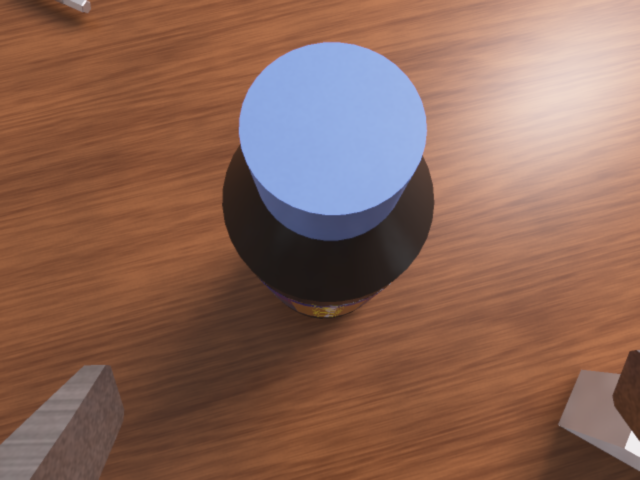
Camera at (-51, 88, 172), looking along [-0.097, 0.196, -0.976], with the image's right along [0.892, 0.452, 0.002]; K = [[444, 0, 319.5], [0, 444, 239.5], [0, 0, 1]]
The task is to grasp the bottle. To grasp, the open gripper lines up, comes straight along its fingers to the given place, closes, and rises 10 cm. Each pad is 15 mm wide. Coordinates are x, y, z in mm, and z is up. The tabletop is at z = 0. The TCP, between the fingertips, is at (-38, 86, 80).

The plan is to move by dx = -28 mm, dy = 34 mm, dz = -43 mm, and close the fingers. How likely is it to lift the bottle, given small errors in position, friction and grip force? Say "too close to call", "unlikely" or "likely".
likely

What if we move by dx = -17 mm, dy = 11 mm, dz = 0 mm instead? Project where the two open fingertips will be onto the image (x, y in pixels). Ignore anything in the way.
(77, 298) and (559, 285)
